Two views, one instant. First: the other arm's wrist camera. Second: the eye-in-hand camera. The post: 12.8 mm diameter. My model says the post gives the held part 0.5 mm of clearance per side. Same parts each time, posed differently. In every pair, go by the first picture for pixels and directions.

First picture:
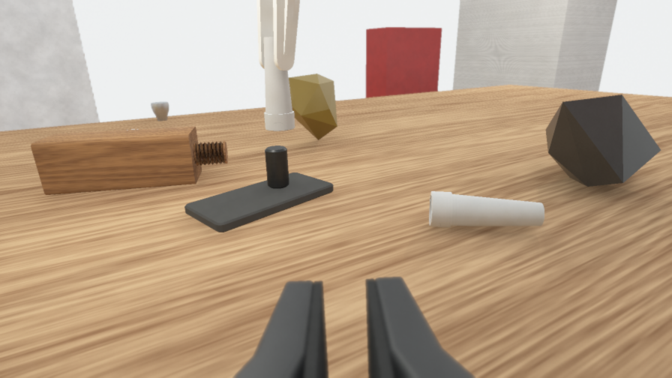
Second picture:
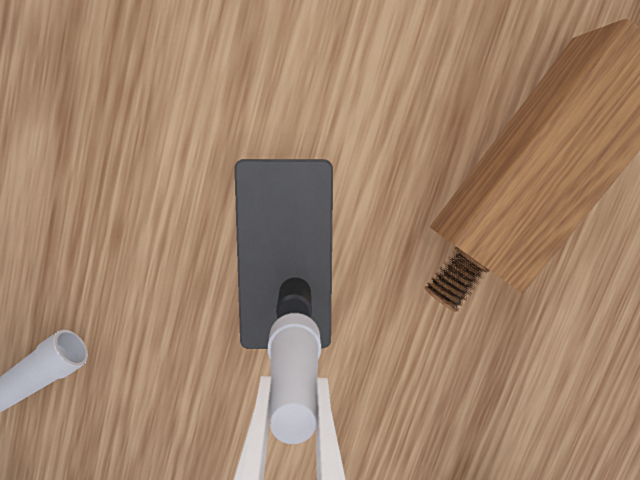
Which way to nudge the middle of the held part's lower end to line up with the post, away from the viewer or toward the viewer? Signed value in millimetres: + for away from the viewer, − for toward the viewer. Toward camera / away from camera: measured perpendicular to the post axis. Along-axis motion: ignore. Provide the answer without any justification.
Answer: -3.1

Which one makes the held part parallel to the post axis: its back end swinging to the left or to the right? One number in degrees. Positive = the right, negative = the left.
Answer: 0

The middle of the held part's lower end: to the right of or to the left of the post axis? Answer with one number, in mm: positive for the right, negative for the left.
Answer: +3.3

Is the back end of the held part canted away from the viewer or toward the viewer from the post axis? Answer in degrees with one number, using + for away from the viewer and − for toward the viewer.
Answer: +1

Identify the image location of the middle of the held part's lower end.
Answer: [280, 128]

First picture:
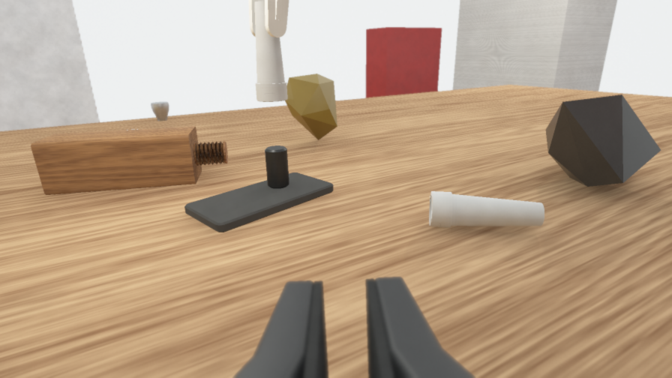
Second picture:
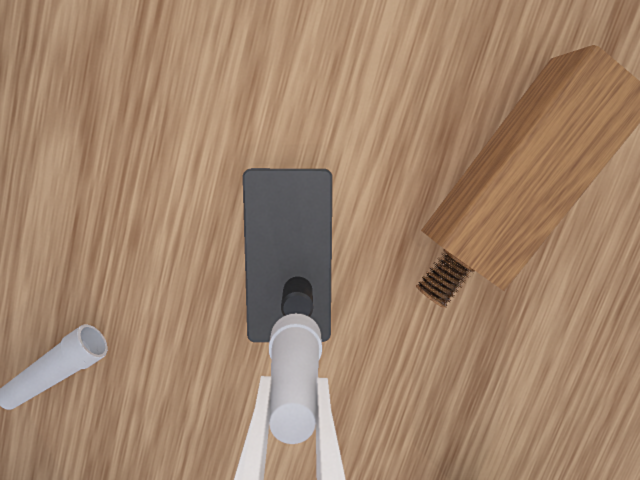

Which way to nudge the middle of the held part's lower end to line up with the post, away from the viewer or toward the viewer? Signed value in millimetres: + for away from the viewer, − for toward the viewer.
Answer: 0.0

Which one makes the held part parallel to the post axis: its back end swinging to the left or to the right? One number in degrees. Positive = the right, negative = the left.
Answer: 0

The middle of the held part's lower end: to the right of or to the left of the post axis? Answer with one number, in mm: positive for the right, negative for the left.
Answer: 0.0

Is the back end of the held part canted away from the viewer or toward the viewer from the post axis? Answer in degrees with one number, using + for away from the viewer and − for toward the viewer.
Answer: 0

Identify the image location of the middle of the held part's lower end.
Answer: [272, 100]

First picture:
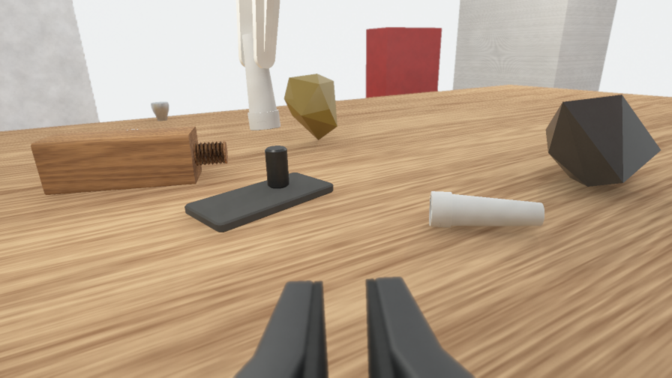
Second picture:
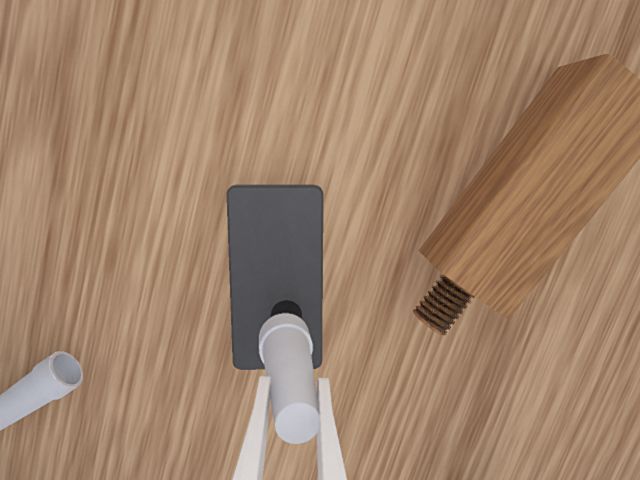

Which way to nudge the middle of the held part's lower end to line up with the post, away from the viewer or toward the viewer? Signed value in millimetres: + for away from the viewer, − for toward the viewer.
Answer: +2.9

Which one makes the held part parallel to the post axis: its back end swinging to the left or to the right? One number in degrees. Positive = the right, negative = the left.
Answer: +3

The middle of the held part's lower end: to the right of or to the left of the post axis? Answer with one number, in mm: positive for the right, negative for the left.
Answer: -4.9

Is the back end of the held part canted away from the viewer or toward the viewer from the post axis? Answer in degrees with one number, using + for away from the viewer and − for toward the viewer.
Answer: +5

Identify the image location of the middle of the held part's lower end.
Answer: [265, 128]
